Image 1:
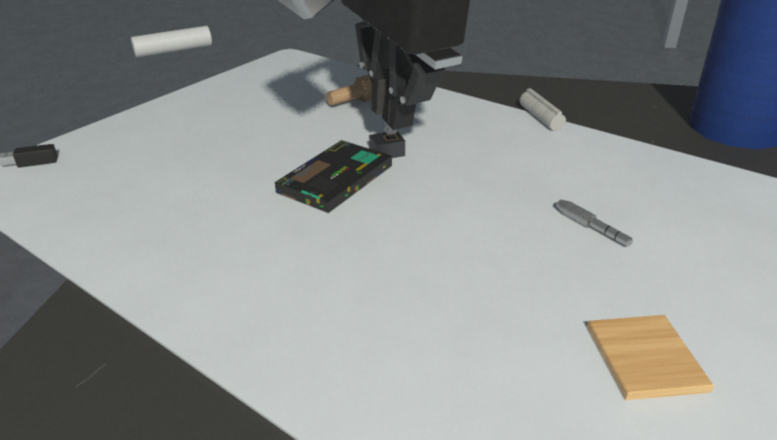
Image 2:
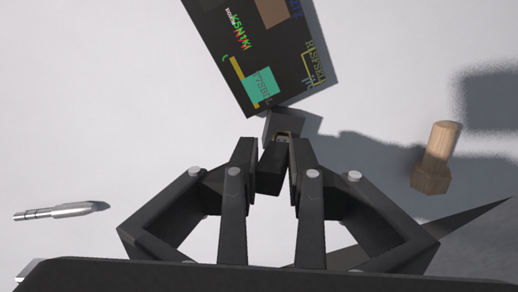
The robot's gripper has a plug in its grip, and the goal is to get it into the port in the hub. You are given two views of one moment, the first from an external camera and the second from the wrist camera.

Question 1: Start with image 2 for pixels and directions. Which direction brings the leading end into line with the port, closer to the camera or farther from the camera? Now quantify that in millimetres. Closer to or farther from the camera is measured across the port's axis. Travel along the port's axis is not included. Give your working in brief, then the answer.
Image 2: leading end at (283, 141), port at (281, 138)
Image 1: leading end at (389, 131), port at (390, 137)
Let g be the gap along the axis, d the offset away from image 2's camera, and s the offset to the right in image 2
s ≈ 0.1 mm
In image 2 it looks 2.0 mm out along the axis: 0.49 g + 0.87 d = 2.0
In image 1 it looks 4.8 mm out along the axis: 0.89 g + 0.33 d + 0.31 s = 4.8
Solving: g = 5.7 mm, d = -0.9 mm
=> 0.9 mm farther

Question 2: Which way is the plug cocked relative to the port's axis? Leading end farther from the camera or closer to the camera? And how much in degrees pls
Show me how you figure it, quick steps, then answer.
Leading end at (283, 141)
30 mm back along its center line: (271, 170)
If it were straight, that would be at (292, 173)
The difference has a component of 5.8 px closer to the camera
At about 1.75 px/mm, that's 5.8 / 1.75 = 3.3 mm
Its back end leans asin(3.3 / 30) = 6° that way, so its leading end points farther from the camera
=> 6° farther

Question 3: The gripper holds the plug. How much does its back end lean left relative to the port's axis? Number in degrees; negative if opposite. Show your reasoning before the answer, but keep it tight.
Leading end at (283, 141)
30 mm back along its center line: (271, 170)
If it were straight, that would be at (292, 173)
The difference has a component of 18.6 px left
At about 2.17 px/mm, that's 18.6 / 2.17 = 8.6 mm
Its back end leans asin(8.6 / 30) = 17° that way, so its leading end points right
=> 17

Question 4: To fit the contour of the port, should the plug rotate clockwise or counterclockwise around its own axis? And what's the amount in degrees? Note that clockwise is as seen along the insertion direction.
12° clockwise
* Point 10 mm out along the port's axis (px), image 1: (390, 125)
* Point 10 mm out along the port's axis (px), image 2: (284, 146)
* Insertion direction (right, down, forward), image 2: [-0.05, -0.50, 0.87]
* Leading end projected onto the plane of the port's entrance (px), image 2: (281, 137)
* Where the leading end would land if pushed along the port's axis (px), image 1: (389, 137)
